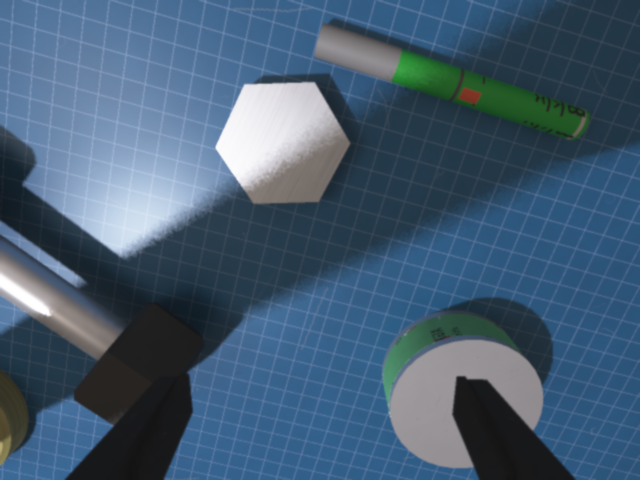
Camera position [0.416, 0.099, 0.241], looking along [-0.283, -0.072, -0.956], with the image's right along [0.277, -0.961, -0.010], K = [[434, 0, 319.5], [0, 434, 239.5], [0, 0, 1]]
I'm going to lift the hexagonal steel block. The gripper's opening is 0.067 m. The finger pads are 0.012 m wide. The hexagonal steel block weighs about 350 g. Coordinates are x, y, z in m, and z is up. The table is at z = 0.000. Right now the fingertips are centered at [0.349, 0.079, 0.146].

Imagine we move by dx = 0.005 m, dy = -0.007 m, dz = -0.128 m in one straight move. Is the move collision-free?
Yes.

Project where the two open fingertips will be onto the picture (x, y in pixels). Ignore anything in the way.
[276, 238] and [402, 239]

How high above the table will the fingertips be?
0.018 m

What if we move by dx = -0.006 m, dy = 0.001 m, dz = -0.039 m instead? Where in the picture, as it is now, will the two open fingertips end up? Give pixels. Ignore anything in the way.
[219, 334] and [413, 336]

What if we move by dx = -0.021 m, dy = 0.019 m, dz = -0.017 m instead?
[134, 400] and [354, 402]

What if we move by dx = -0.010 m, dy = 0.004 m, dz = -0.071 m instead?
[227, 303] and [387, 304]
